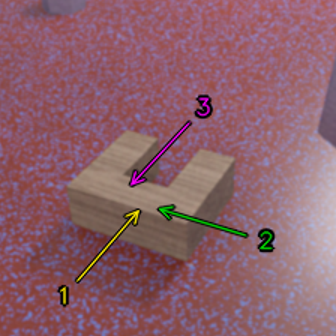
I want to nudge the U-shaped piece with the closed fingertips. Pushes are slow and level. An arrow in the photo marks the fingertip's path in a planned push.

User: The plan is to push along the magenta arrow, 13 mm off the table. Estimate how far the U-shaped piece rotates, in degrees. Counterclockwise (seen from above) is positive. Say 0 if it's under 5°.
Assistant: 25
